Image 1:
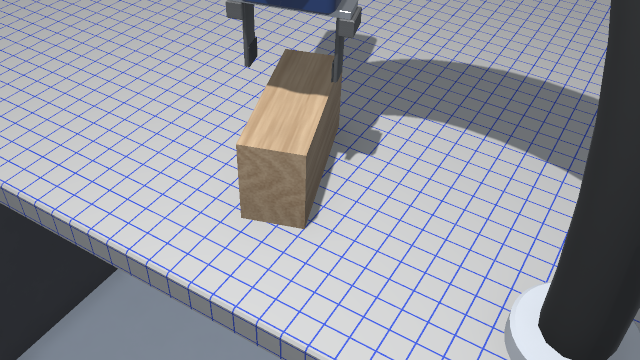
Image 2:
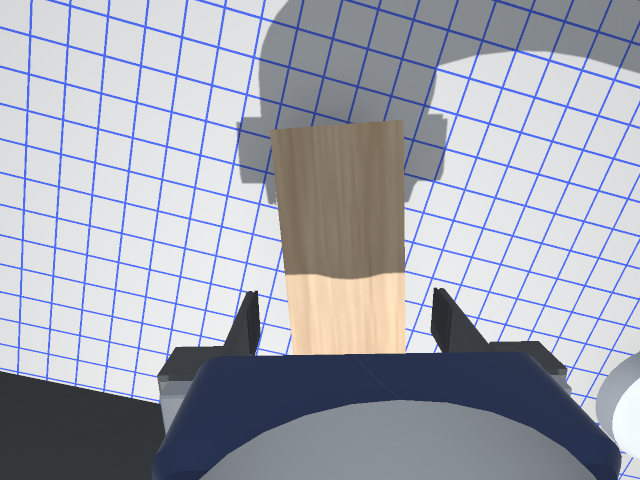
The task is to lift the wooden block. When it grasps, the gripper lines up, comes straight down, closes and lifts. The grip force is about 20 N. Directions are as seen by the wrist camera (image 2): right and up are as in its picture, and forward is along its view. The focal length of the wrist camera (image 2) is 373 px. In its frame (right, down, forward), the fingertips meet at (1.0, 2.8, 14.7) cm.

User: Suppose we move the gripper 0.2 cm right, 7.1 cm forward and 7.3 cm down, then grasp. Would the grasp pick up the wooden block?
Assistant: No

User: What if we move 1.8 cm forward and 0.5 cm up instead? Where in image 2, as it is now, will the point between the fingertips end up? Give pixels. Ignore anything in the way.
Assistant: (342, 293)

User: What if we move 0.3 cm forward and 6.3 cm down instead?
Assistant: (345, 465)

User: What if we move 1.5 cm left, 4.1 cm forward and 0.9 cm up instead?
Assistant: (310, 277)

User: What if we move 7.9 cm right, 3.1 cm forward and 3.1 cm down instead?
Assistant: (506, 364)
